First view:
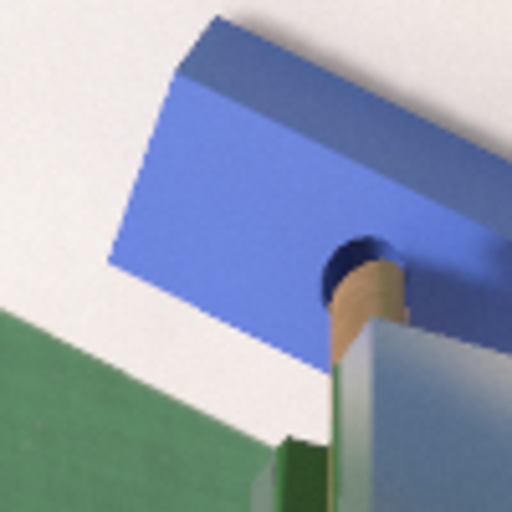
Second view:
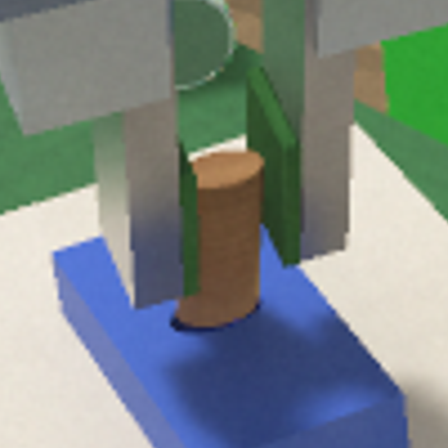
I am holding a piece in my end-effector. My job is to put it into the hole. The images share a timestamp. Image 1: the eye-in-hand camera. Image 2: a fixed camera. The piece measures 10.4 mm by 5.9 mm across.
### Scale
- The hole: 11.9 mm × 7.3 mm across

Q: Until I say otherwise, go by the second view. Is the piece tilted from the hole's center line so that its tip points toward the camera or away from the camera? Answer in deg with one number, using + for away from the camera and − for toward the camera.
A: 18

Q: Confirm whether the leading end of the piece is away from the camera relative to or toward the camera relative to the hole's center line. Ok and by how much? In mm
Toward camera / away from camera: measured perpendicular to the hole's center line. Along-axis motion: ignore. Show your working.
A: The second view: tip at [218, 307], hole at [215, 310]
The first view: tip at [367, 293], hole at [362, 283]
Let g be the gap along the axis, d the offset away from the second view's camera, and s the offset to the right in the second view
s ≈ 0.3 mm
In the second view it looks 0.4 mm out along the axis: 0.81 g + 0.59 d = 0.4
In the first view it looks 0.8 mm across the axis (right is positive): -0.94 d + 0.34 s = 0.8
Solving: g = 1.0 mm, d = -0.7 mm
Answer: toward, 0.7 mm

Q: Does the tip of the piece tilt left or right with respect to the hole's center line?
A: left

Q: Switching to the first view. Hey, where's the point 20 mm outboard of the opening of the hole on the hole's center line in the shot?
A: [291, 435]

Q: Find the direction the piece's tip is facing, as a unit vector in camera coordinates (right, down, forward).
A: [-0.01, -0.71, 0.71]

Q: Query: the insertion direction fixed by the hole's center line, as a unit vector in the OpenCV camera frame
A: [0.29, -0.60, 0.75]

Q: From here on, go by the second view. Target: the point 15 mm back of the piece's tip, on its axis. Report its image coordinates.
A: [220, 232]

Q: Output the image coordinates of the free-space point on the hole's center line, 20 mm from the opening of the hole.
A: [196, 178]

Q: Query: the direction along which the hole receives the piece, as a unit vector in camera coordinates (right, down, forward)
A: [0.04, 0.82, 0.58]

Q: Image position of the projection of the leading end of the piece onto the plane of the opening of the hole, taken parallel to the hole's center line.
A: [218, 313]

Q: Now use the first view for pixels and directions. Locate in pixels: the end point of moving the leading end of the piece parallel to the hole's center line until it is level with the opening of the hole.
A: [370, 286]
